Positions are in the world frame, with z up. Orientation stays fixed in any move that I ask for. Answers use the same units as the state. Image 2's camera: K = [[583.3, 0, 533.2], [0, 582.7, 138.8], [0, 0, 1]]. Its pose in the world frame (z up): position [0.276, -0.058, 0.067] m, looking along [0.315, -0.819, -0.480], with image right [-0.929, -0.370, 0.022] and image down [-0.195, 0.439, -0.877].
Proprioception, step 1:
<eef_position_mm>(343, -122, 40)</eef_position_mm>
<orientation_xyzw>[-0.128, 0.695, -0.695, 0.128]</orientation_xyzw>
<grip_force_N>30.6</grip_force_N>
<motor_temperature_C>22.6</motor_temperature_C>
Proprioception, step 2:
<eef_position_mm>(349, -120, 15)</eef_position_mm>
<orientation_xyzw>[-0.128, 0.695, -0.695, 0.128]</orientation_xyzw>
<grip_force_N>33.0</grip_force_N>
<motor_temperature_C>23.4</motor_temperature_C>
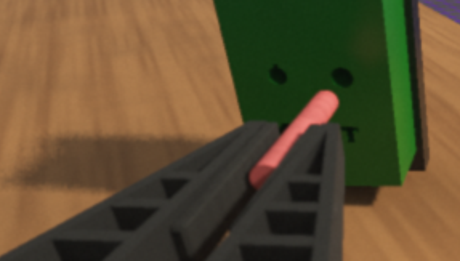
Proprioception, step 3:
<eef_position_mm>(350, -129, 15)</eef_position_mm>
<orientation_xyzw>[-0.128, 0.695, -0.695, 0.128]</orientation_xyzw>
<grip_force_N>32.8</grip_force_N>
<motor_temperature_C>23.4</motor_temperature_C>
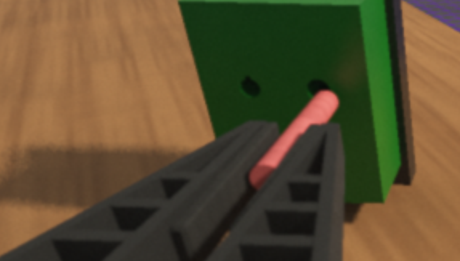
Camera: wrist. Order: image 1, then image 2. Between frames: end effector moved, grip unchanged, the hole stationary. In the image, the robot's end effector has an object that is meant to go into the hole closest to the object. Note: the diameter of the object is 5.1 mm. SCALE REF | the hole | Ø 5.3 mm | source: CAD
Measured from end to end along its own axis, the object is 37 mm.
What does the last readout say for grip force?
32.8 N
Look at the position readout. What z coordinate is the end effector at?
15
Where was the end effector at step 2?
(349, -120, 15)
